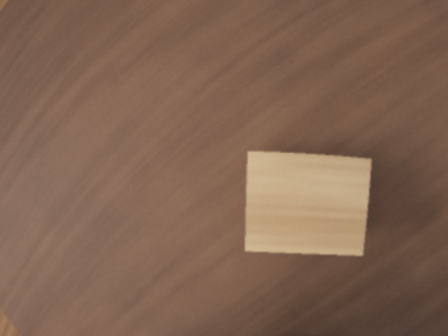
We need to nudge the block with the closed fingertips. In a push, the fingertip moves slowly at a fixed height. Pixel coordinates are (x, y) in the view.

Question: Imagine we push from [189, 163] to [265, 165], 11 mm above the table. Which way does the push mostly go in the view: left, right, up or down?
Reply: right

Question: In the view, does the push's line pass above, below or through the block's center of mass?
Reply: Above it

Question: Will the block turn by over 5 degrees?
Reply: Yes.
